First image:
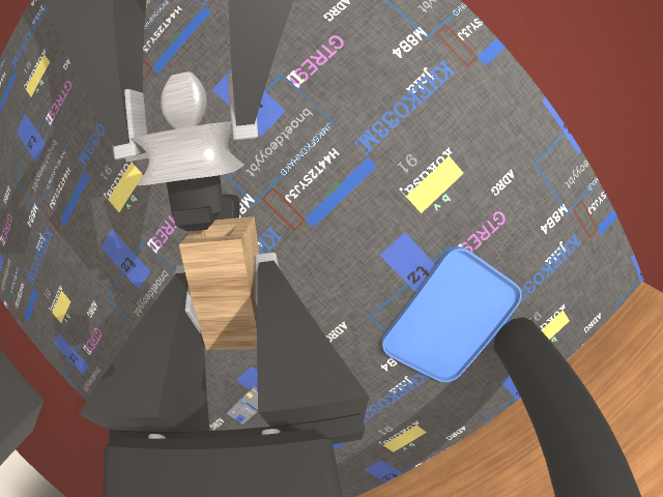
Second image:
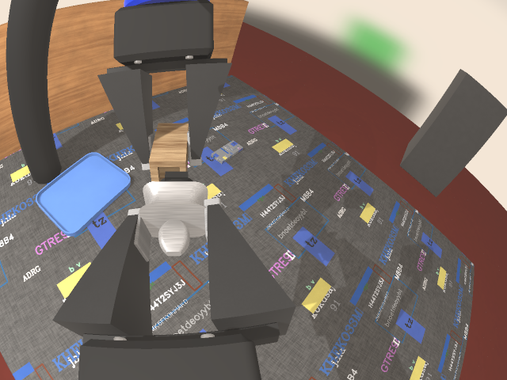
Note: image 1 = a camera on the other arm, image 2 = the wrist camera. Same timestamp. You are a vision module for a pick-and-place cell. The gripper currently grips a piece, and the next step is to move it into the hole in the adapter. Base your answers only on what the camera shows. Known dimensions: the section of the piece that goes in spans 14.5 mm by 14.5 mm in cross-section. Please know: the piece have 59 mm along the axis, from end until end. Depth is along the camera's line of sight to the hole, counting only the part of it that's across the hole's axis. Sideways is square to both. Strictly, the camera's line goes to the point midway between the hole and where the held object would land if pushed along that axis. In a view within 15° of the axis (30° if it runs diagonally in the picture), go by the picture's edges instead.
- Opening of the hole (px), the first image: (216, 231)
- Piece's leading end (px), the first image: (200, 227)
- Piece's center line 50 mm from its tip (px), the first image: (183, 97)
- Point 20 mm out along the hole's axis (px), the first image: (208, 181)
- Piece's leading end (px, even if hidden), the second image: (177, 176)
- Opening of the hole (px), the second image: (169, 175)
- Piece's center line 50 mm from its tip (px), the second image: (174, 239)
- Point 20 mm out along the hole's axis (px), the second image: (166, 197)
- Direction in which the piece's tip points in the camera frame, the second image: [-0.17, -0.69, 0.70]
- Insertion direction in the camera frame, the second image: [-0.17, -0.69, 0.70]
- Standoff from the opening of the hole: 3 mm
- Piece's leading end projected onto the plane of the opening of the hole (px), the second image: (177, 173)
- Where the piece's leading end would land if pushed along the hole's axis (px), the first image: (201, 233)
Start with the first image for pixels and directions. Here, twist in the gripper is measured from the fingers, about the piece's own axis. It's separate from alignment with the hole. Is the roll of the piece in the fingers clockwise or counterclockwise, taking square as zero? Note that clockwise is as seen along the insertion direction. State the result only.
Clockwise
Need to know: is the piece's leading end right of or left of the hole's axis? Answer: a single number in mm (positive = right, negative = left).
-6
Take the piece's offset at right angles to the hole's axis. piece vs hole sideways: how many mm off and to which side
6 mm, left
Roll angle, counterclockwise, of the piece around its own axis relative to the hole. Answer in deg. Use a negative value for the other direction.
0.0
